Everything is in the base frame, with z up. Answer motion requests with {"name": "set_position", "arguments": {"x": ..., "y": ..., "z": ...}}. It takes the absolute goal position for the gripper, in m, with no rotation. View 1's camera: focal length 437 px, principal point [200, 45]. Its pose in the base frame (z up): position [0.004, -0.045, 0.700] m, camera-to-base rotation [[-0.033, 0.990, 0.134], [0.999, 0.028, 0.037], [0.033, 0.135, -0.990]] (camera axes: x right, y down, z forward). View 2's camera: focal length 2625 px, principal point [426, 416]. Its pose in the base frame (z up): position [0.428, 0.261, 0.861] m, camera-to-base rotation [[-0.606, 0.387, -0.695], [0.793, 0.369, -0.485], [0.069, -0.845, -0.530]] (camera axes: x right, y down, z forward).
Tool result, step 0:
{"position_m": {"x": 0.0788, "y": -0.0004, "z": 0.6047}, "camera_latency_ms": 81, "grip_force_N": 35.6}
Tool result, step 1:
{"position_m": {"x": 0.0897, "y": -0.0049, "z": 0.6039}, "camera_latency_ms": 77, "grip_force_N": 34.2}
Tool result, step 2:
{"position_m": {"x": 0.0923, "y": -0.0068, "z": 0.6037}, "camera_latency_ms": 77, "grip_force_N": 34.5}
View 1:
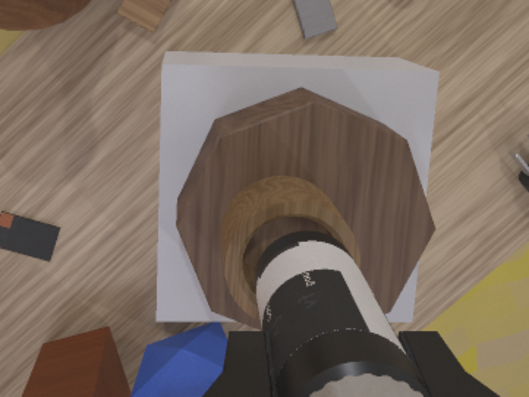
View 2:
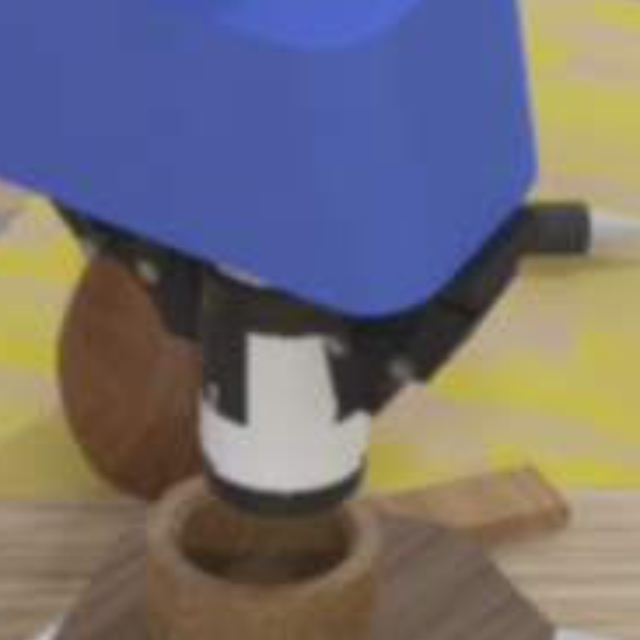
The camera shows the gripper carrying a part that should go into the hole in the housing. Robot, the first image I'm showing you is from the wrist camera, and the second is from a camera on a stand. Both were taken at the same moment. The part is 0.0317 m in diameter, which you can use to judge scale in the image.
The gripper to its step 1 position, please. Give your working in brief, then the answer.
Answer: Now at {"x": 0.0923, "y": -0.0068, "z": 0.6037}
Move by {"x": -0.0026, "y": 0.0019, "z": 0.0002}
x: 0.0923 - 0.0026 = 0.0897
y: -0.0068 + 0.0019 = -0.0049
z: 0.6037 + 0.0002 = 0.6039
Answer: {"name": "set_position", "arguments": {"x": 0.0897, "y": -0.0049, "z": 0.6039}}
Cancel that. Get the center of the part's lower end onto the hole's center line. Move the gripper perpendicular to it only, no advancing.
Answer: {"name": "set_position", "arguments": {"x": 0.0966, "y": -0.0075, "z": 0.6037}}
